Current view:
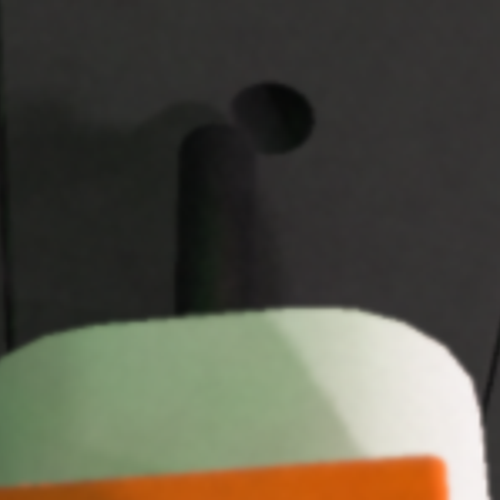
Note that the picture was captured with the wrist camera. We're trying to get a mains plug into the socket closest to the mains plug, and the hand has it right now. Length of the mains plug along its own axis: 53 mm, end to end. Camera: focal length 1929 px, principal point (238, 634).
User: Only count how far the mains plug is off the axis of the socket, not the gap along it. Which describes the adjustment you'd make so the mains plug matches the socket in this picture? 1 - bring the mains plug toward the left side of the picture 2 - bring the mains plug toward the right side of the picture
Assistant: 2

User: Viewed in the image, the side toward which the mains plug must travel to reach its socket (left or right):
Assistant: Right

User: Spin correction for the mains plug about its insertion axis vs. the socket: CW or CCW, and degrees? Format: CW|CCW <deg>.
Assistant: CW 10

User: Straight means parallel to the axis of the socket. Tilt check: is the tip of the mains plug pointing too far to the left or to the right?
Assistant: left

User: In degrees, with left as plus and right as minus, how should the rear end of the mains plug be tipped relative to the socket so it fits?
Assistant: +4°
